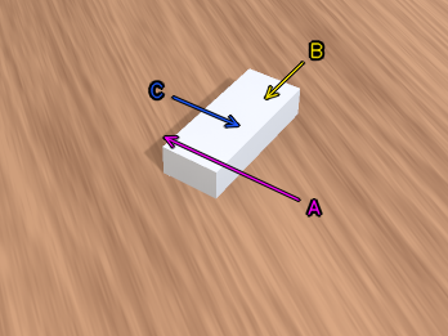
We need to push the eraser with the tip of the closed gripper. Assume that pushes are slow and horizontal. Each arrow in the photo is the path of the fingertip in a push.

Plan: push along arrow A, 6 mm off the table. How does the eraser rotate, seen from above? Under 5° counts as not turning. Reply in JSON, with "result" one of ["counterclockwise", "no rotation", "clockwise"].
{"result": "clockwise"}
